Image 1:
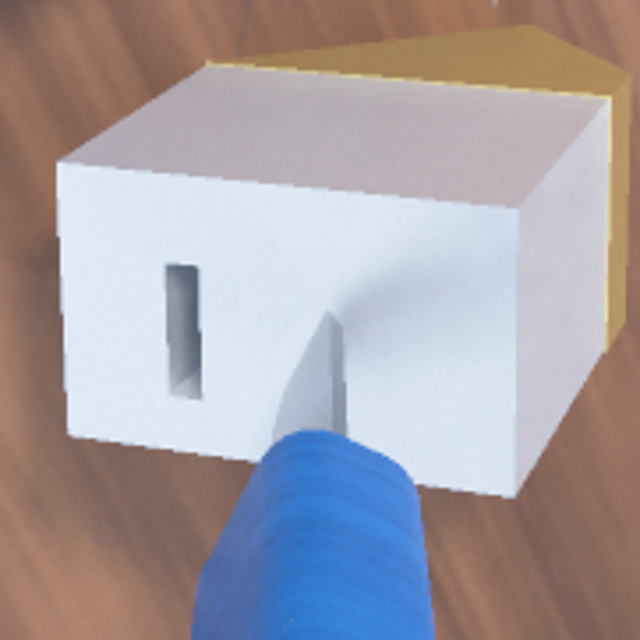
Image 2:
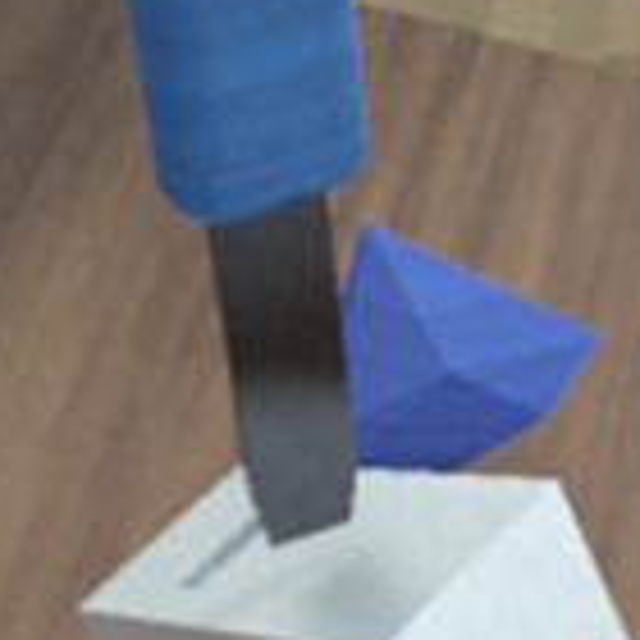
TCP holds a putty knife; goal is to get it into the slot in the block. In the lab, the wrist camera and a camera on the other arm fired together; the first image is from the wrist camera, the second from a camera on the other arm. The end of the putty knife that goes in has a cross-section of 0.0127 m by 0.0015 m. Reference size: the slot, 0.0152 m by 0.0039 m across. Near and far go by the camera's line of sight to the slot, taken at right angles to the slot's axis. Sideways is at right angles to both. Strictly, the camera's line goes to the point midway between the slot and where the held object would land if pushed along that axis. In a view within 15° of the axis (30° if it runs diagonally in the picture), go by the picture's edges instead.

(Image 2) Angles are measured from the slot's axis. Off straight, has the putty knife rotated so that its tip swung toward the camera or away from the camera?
Away from the camera

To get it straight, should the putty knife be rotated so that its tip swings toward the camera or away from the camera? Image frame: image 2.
Toward the camera

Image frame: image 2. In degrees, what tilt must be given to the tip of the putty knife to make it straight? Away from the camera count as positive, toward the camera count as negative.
-15.1°

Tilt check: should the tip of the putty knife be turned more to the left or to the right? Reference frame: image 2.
right

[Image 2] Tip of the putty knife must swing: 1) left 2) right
2

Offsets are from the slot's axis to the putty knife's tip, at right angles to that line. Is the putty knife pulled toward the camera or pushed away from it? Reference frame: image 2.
pulled

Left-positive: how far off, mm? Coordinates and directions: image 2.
-9 mm

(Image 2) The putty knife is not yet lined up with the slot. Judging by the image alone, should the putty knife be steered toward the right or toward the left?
Toward the left

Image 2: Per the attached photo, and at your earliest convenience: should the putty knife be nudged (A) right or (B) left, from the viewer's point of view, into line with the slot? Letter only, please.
B

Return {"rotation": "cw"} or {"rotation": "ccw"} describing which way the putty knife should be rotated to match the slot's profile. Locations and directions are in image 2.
{"rotation": "ccw"}

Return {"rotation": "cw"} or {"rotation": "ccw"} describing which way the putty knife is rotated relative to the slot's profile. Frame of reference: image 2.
{"rotation": "cw"}
